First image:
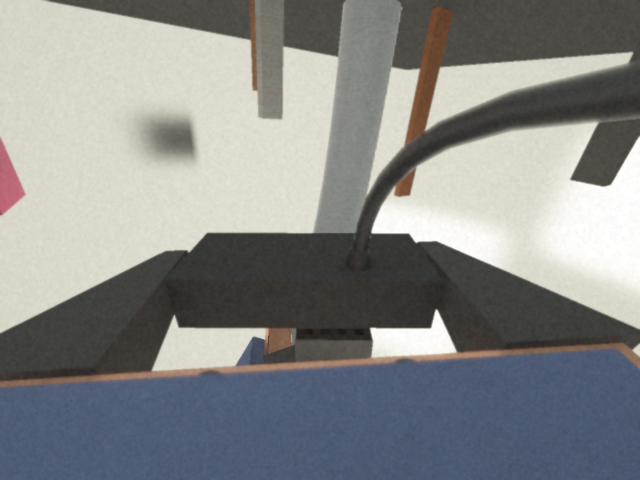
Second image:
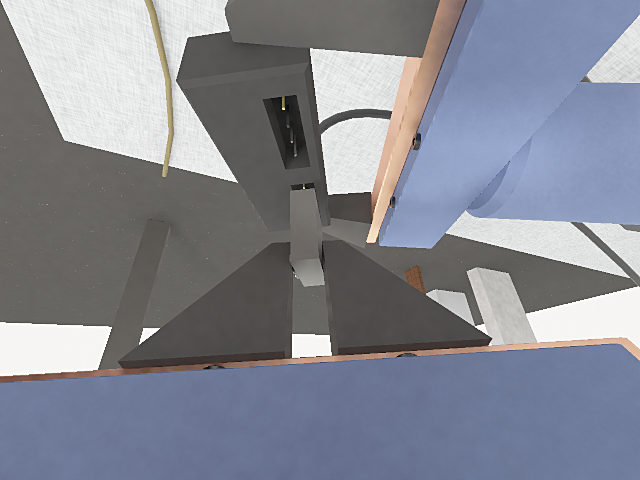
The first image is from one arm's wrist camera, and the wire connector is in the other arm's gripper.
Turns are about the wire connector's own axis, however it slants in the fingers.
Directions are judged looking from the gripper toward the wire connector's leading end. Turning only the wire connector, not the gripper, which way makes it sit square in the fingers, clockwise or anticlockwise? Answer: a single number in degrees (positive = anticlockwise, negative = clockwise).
-7

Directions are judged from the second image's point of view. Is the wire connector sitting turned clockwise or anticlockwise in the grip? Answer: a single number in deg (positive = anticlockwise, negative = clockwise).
+7
